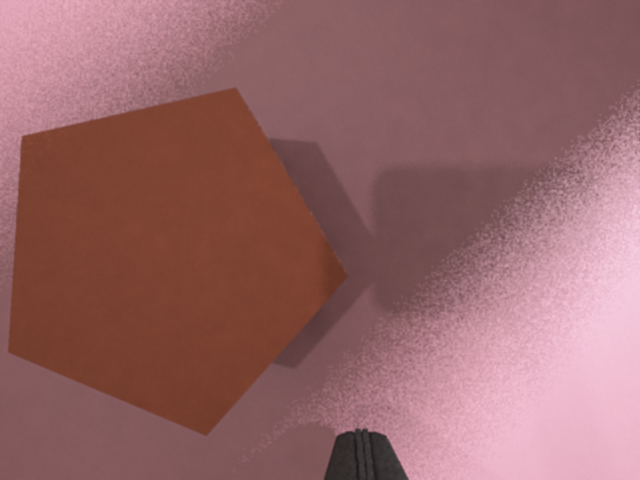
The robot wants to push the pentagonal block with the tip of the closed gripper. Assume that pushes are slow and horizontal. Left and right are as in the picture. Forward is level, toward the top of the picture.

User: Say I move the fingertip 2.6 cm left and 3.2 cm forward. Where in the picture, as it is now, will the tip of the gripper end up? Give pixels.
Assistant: (252, 313)

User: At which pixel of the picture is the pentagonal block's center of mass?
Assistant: (199, 251)

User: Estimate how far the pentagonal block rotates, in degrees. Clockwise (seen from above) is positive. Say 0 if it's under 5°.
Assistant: 0

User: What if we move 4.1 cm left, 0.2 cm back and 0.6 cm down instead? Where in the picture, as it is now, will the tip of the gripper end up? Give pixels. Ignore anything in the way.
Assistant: (195, 439)
